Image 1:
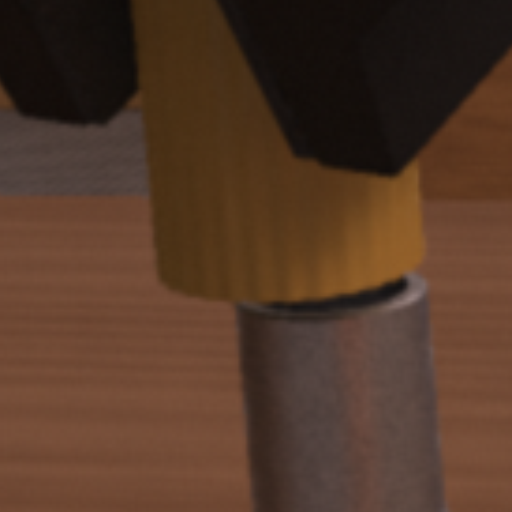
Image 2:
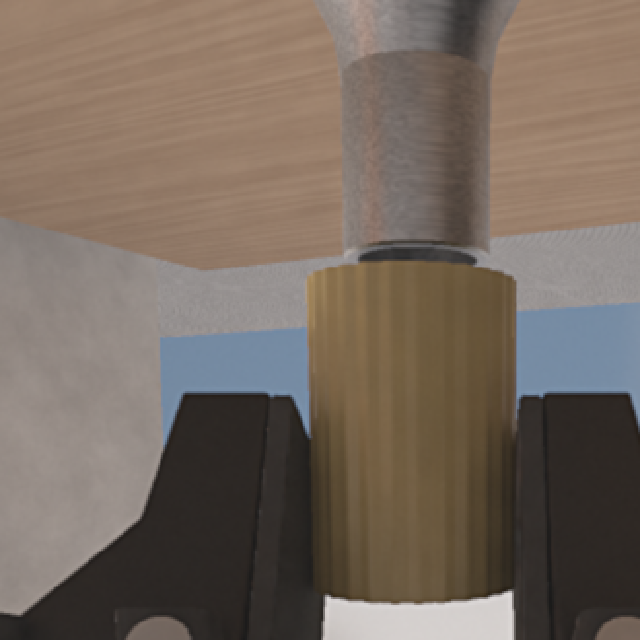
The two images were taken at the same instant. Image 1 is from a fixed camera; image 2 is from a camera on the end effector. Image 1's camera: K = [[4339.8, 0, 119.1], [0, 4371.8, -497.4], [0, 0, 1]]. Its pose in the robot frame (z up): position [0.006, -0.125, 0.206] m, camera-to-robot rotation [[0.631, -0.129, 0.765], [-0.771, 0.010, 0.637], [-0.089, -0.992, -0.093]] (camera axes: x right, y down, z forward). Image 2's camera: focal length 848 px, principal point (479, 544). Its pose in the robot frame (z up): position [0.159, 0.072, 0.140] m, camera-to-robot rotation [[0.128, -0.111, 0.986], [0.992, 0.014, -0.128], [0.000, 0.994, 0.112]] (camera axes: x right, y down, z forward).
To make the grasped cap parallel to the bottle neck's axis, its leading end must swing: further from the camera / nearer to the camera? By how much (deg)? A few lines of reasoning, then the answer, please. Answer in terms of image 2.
If it were straight, the grasped cap would be seen about 79° from end-on
It's seen about 79° from end-on
Its tail end leans 79 - 79 = 0°
=> 0°

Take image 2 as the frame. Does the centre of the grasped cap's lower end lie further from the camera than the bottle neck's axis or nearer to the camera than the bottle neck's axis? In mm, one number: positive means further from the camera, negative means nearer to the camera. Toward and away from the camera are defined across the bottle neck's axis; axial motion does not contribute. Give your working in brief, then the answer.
Image 2: leading end at (412, 283), bottle neck at (417, 260)
Image 1: leading end at (290, 264), bottle neck at (330, 289)
Let g be the gap along the axis, d the offset away from image 2's camera, and s the offset to the right in image 2
s ≈ -0.5 mm
In image 2 it looks 1.9 mm out along the axis: 0.98 g + 0.21 d = 1.9
In image 1 it looks -2.6 mm across the axis (right is positive): 0.76 d - 0.65 s = -2.6
Solving: g = 2.8 mm, d = -3.8 mm
=> -3.8
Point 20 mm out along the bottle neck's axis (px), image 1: (305, 4)
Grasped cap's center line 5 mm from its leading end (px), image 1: (284, 192)
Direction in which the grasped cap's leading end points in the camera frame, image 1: [0.09, 0.99, 0.09]
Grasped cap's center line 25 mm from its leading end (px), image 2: (414, 563)
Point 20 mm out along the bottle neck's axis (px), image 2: (419, 477)
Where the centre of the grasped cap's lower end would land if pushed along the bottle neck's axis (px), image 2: (412, 251)
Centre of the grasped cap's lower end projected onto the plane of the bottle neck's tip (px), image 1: (293, 303)

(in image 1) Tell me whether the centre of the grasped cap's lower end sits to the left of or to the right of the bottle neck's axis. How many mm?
Left, 2.6 mm

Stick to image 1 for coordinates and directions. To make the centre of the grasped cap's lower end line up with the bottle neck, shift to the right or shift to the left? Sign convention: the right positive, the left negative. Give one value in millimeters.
2.6
